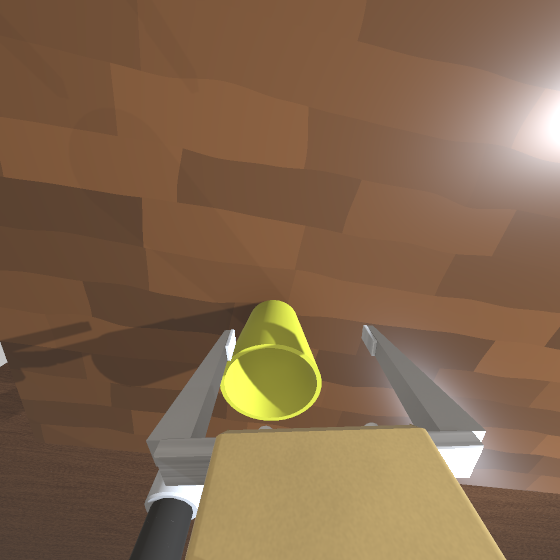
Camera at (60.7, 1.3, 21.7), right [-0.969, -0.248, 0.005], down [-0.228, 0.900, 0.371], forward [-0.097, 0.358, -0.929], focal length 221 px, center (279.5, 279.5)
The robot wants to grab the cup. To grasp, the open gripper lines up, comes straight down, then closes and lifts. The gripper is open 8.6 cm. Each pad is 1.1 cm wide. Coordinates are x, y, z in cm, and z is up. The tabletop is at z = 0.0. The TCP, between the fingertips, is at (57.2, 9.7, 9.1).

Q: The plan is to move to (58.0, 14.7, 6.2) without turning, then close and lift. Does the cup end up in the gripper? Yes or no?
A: Yes
